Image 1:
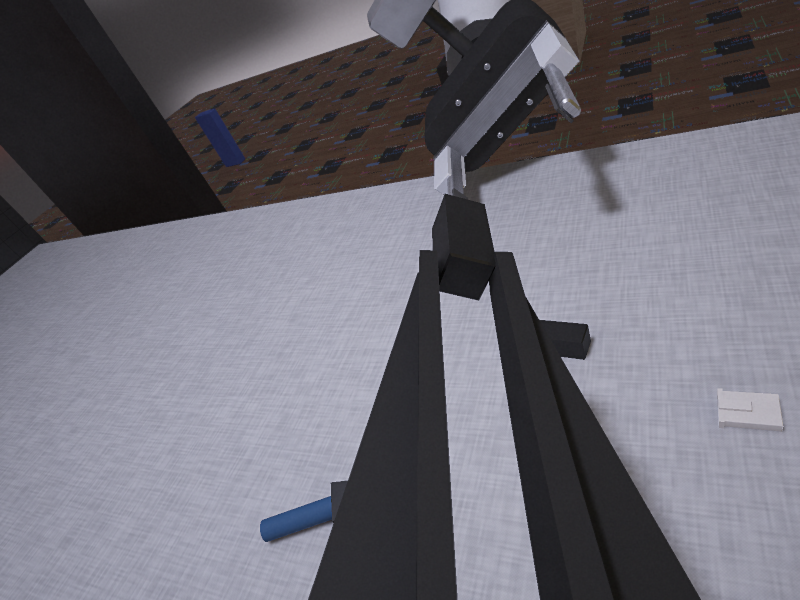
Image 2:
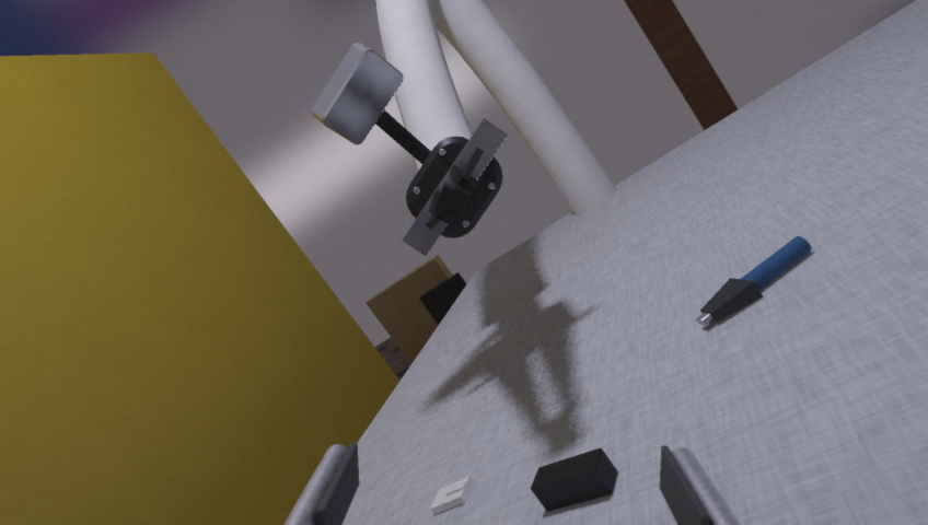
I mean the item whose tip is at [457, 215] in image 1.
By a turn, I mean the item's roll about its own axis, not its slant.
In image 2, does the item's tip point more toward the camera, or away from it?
toward

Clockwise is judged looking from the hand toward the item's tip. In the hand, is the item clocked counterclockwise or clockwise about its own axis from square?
clockwise

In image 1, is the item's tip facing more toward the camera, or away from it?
away

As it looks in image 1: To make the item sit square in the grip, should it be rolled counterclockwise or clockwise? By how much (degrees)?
counterclockwise, 15°

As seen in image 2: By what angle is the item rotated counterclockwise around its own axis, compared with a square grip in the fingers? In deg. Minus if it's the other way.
15

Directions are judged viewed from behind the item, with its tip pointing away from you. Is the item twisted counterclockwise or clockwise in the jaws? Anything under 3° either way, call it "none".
clockwise
